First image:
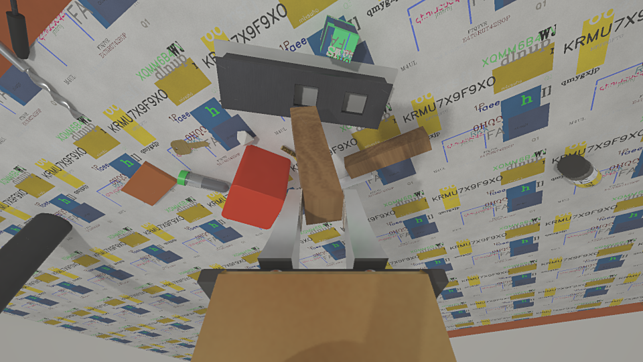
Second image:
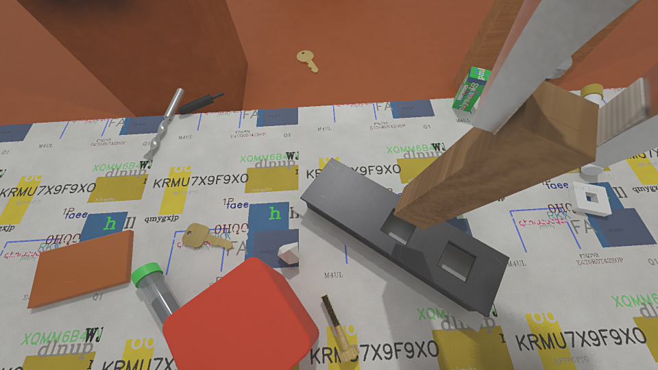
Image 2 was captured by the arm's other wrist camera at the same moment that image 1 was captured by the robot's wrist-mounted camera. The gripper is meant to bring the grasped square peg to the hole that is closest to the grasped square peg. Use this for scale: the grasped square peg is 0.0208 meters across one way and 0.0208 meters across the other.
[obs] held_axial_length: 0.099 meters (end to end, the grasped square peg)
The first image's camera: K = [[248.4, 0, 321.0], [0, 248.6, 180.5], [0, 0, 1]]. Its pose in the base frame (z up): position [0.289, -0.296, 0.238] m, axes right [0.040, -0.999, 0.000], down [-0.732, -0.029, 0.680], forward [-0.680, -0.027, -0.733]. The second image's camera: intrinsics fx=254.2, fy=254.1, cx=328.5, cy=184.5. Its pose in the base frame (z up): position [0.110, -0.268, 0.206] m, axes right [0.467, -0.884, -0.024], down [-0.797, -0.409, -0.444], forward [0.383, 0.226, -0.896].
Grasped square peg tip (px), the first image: (303, 118)
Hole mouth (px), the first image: (305, 97)
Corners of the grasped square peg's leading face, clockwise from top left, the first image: (289, 107), (315, 105), (316, 128), (292, 130)
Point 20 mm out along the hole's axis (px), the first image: (304, 107)
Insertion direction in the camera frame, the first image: [0.00, -0.68, 0.73]
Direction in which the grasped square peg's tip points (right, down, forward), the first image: [-0.17, -0.70, 0.70]
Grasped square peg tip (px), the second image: (413, 207)
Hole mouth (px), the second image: (399, 226)
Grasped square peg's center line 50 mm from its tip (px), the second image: (459, 179)
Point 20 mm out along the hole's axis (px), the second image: (405, 217)
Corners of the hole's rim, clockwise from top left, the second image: (393, 208), (417, 222), (405, 245), (380, 229)
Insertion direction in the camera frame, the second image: [0.02, 0.44, 0.90]
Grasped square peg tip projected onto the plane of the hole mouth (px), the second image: (399, 226)
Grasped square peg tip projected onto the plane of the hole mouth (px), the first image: (305, 97)

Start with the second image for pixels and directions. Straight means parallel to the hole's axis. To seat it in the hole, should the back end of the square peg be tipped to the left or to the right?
left

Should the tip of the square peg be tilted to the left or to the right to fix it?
The tip should be tilted to the right.

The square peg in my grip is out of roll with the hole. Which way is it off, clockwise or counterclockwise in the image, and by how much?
Counterclockwise, by 8.7°.

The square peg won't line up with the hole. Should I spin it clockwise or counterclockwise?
Spin it 8.7° clockwise.

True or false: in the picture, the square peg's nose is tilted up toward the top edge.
True

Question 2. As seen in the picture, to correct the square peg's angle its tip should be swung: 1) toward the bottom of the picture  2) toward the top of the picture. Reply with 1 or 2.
1
